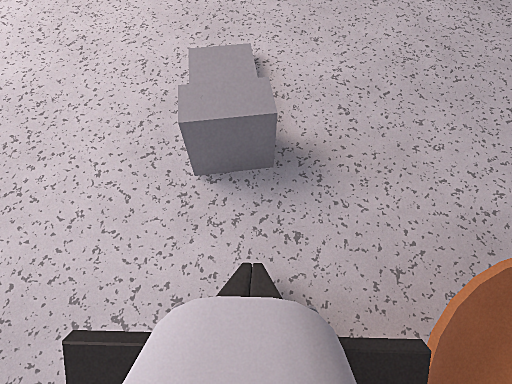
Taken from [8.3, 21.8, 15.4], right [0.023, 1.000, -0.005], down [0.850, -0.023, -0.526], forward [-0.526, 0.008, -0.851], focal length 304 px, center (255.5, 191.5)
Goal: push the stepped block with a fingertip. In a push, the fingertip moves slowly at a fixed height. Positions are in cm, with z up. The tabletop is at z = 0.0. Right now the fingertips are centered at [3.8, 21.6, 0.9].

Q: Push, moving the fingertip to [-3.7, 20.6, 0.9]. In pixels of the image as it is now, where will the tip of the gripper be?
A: [232, 151]

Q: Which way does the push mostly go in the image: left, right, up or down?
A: up

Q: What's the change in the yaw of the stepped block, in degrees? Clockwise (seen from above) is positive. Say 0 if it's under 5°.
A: 0
